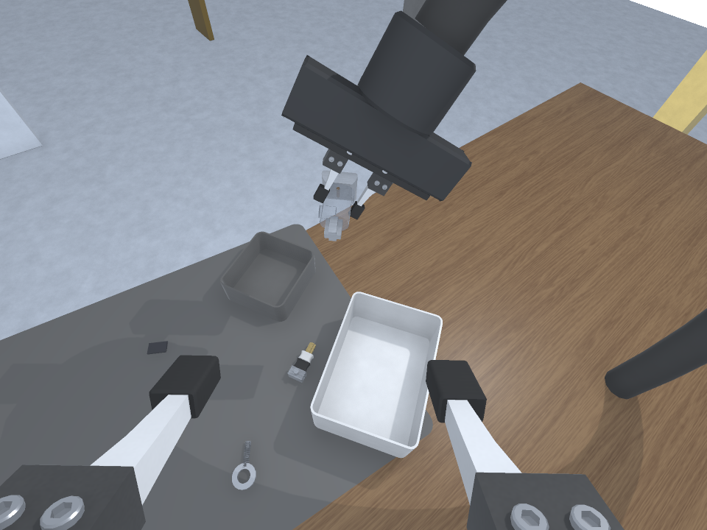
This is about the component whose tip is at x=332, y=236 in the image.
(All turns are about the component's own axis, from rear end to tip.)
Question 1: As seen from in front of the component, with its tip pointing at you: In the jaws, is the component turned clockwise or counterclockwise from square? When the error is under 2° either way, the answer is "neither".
counterclockwise
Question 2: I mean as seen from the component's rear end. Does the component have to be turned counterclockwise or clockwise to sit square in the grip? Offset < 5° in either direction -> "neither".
counterclockwise
